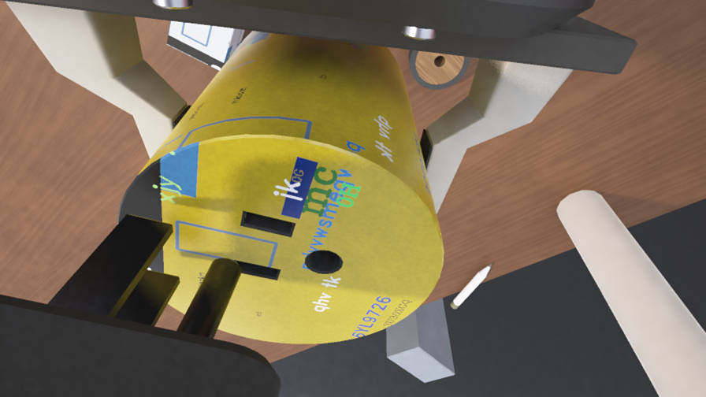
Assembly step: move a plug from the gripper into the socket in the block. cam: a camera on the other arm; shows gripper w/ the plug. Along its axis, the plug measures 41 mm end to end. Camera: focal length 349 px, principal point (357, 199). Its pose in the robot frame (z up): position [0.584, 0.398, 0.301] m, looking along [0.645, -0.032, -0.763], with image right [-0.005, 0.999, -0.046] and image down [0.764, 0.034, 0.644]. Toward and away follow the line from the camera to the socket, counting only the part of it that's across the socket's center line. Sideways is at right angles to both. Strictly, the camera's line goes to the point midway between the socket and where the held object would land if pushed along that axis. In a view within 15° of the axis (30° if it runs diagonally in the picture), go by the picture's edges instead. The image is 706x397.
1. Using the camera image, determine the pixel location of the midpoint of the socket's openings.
(291, 255)

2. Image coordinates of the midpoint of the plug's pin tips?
(190, 257)

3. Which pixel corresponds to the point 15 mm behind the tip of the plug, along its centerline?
(135, 350)

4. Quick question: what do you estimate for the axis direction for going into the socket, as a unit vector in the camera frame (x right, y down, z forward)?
[0.01, -0.66, 0.75]

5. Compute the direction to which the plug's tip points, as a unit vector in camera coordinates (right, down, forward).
[0.09, -0.64, 0.76]

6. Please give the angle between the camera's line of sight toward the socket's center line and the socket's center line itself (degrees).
51°

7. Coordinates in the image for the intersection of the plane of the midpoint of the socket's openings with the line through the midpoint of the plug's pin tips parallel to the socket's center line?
(200, 236)

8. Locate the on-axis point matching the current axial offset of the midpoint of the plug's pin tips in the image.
(287, 276)

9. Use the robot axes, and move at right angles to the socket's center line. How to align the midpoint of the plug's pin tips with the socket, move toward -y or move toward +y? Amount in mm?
+y, 14.5 mm

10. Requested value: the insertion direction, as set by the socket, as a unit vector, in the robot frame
[-0.02, -0.04, -1.00]

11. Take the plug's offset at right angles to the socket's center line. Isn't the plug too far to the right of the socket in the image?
No

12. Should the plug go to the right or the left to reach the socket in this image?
The right

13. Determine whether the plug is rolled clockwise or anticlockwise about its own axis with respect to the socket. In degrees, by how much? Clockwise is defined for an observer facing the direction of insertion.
anticlockwise, 5°

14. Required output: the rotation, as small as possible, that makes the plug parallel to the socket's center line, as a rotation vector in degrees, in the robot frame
[-5, 2, 0]

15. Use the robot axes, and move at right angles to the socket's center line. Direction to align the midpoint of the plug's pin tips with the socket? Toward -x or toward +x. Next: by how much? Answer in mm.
+x, 4.7 mm

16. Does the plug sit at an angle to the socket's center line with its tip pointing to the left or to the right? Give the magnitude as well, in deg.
right, 5°

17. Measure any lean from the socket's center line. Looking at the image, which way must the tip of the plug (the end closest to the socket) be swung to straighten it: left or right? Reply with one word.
left
